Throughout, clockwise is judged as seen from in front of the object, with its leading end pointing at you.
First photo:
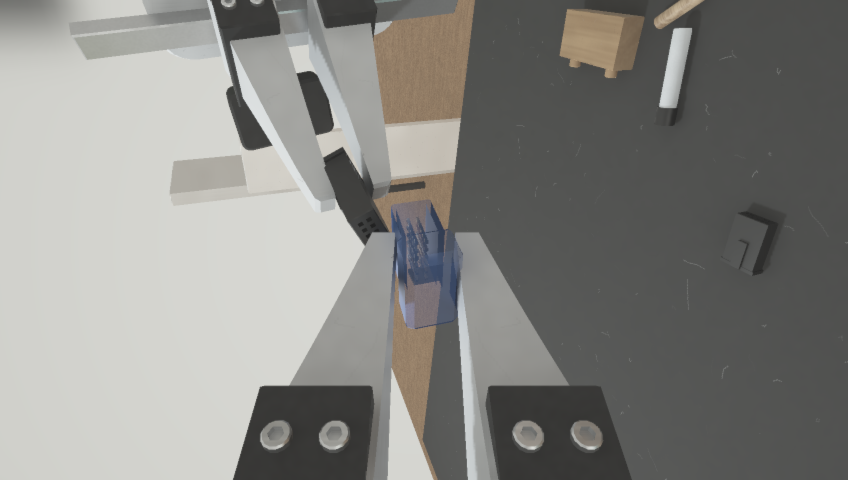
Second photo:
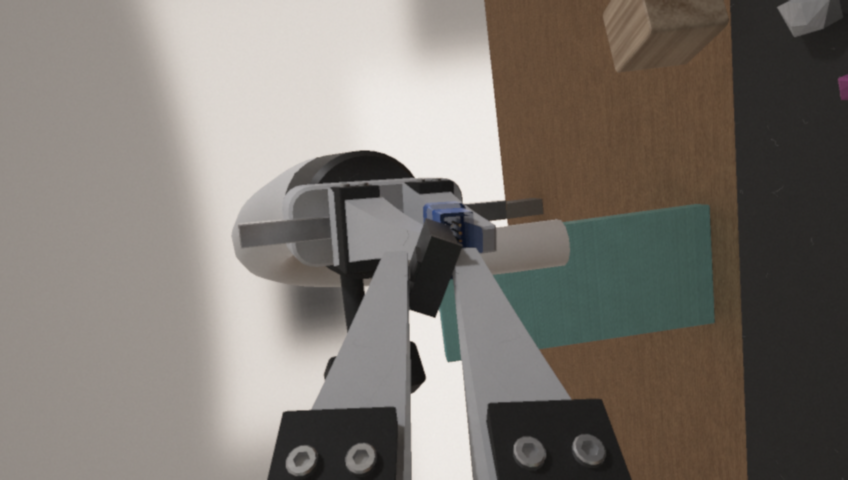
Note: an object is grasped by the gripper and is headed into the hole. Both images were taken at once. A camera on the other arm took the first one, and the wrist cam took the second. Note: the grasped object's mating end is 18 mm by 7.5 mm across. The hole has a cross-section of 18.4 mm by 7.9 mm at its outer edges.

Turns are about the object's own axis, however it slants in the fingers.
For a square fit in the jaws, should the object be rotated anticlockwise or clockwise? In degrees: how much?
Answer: 22° clockwise
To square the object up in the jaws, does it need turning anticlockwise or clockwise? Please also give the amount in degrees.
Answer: 22° clockwise
